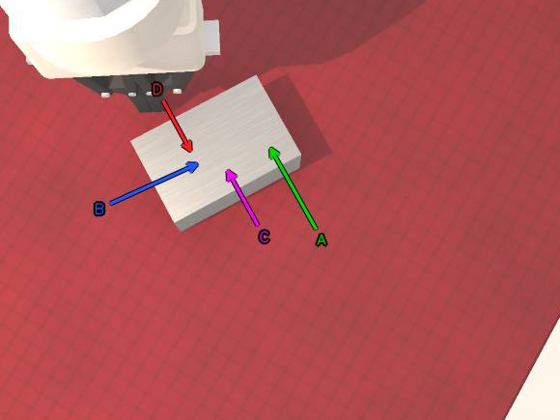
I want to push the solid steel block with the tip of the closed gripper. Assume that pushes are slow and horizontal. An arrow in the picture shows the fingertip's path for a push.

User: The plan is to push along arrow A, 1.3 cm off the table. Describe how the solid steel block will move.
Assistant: It slides, and turns counterclockwise by about 25° (seen from above).
